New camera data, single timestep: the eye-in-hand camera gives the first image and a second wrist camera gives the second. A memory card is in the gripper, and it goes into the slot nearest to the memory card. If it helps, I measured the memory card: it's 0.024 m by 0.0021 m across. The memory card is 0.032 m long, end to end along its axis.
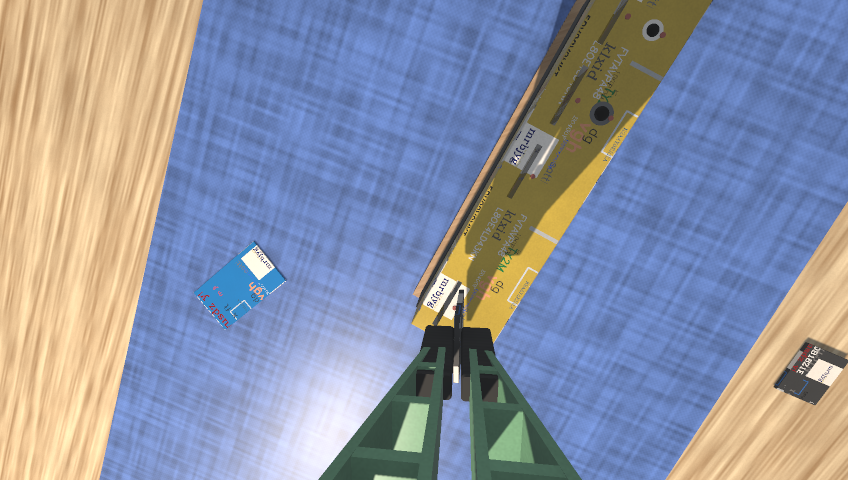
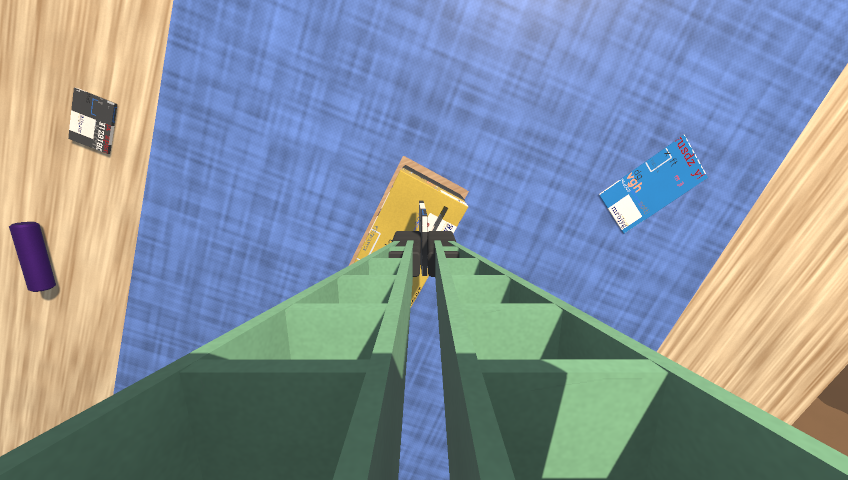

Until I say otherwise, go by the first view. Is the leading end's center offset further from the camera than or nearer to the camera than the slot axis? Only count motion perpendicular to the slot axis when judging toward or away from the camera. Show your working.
The first view: leading end at (461, 316), slot at (446, 303)
The second view: leading end at (421, 225), slot at (434, 228)
Let g be the gap along the axis, d the offset away from the first view's camera, and s the offset to the right in the first view
s ≈ 6.6 mm
In the first view it looks 4.6 mm out along the axis: 0.35 g + 0.93 d - 0.06 s = 4.6
In the second view it looks -2.0 mm out along the axis: 0.23 g - 0.96 d - 0.13 s = -2.0
Solving: g = 6.8 mm, d = 2.8 mm
Answer: further
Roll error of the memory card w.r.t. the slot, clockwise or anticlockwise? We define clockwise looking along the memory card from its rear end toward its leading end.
anticlockwise
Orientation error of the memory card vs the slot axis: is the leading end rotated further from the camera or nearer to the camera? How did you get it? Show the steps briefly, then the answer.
If it were straight, the memory card would be seen about 23° from end-on
It's seen about 21° from end-on
Its rear end leans 23 - 21 = 2° nearer to the camera, so its leading end points further from the camera
Answer: further
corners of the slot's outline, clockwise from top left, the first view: (457, 280), (462, 282), (436, 326), (431, 323)
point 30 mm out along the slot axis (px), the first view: (443, 333)
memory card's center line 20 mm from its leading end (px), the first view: (458, 335)
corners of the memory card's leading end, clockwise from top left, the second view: (418, 200), (423, 200), (423, 249), (419, 249)
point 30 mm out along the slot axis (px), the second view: (436, 245)
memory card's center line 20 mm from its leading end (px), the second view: (423, 237)
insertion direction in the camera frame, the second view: [0.01, -0.27, 0.96]
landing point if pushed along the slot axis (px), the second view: (421, 222)
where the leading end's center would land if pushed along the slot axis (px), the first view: (461, 310)
